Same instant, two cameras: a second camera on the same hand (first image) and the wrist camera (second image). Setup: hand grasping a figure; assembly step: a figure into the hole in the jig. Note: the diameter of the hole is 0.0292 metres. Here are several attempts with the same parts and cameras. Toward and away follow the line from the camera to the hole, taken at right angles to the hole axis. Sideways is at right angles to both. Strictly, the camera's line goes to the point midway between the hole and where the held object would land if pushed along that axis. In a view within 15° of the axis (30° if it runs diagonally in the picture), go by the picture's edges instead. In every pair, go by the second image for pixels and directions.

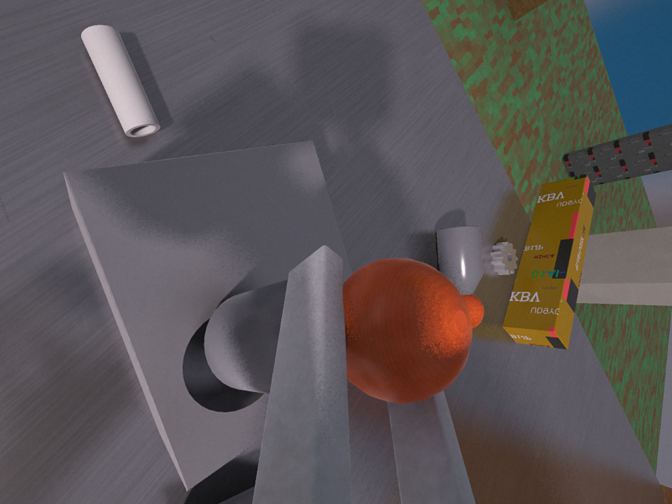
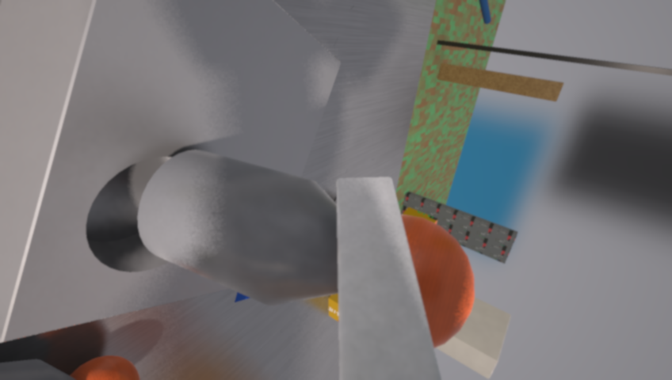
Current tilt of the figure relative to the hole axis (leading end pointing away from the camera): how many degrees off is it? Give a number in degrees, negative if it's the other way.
-5

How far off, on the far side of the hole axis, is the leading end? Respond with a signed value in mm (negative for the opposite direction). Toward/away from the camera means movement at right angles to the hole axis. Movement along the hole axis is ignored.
2
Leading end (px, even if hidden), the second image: (188, 204)

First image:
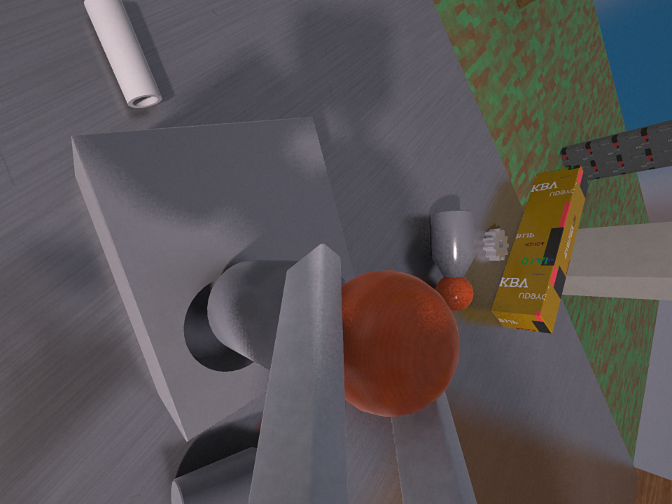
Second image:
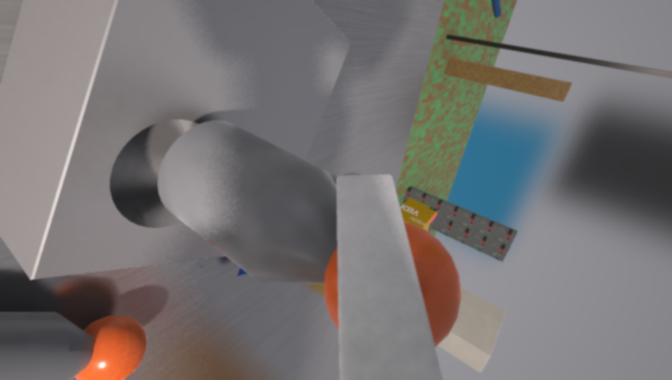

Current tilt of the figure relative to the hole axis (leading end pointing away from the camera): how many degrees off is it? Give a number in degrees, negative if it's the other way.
-2

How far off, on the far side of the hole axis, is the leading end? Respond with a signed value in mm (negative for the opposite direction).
4
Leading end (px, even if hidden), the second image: (209, 171)

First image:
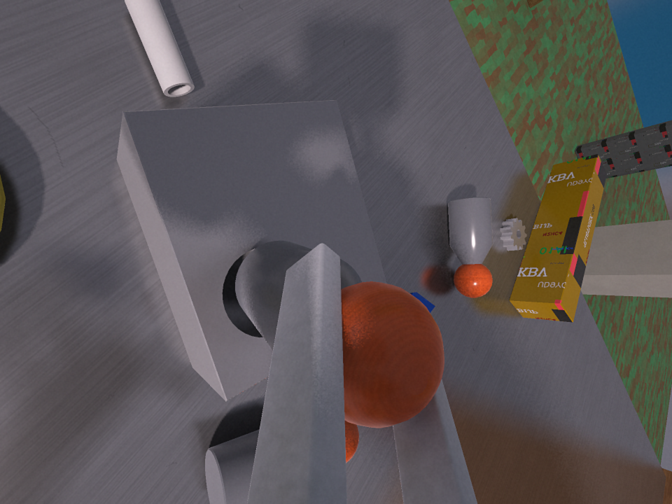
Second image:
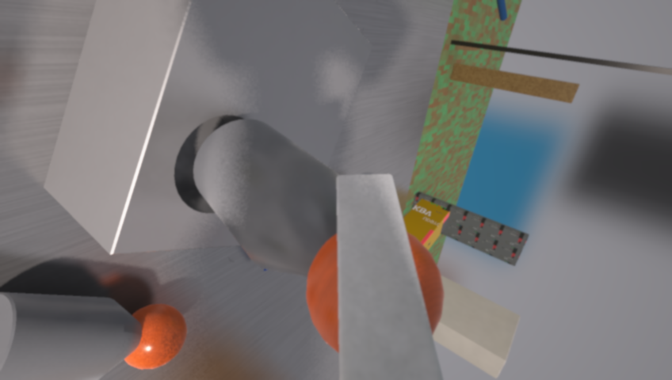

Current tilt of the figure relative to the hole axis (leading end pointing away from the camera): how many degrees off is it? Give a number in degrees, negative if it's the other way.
8

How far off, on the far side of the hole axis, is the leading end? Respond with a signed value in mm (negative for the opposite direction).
3
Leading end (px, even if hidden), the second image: (242, 164)
